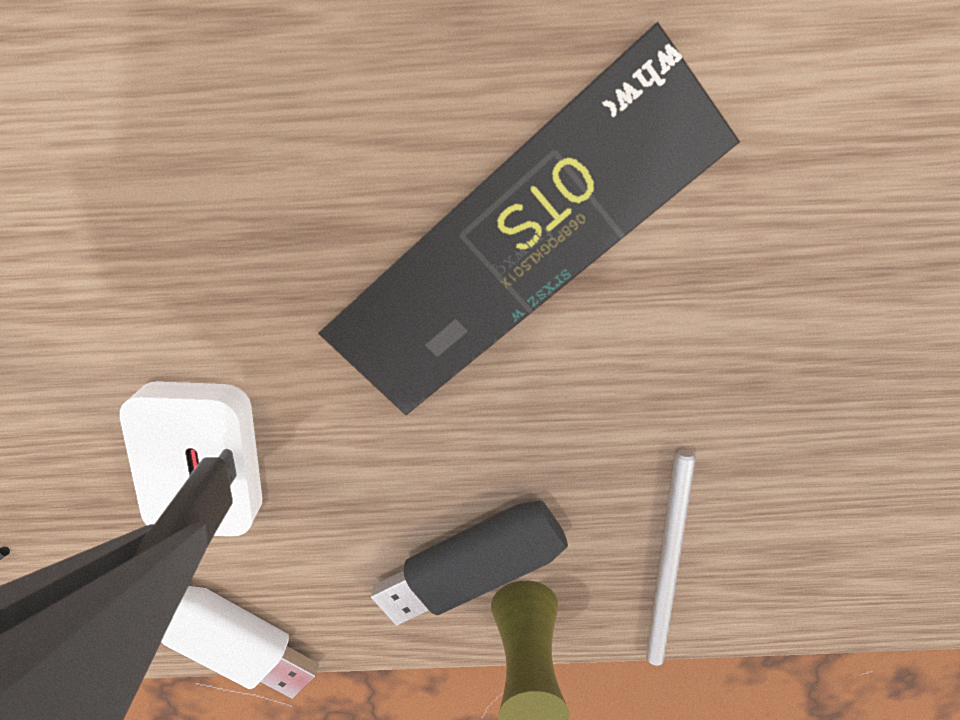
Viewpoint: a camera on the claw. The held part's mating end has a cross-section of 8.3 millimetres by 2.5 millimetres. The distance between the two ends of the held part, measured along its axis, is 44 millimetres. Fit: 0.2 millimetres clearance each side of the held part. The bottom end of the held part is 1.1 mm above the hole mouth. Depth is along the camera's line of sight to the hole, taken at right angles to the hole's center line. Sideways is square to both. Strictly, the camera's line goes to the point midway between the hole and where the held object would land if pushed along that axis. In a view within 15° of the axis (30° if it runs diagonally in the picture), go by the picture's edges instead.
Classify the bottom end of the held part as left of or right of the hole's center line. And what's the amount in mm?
Right, 6.7 mm

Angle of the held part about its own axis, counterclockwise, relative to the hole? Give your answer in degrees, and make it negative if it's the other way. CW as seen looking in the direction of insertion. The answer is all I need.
2

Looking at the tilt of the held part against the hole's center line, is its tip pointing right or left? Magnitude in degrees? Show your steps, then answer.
Tip at [229, 463]
20 mm back along its center line: [193, 518]
If it were straight, that would be at [193, 518]
The difference has a component of 0.0 px left
At about 5.12 px/mm, that's 0.0 / 5.12 = 0.0 mm
Its tail end leans asin(0.0 / 20) = 0° that way
So: 0°

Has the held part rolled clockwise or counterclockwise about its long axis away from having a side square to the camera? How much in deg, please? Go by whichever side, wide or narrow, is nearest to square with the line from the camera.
Counterclockwise, 36°

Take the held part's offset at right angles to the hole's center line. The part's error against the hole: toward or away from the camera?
Toward

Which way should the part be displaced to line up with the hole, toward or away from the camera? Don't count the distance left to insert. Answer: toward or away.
away
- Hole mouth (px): [193, 463]
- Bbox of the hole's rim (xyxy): [184, 447, 201, 479]
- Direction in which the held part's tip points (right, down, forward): [0.00, -0.41, 0.91]
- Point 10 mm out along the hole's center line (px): [173, 489]
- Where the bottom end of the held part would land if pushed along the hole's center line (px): [231, 460]
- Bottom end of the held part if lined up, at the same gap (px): [191, 466]
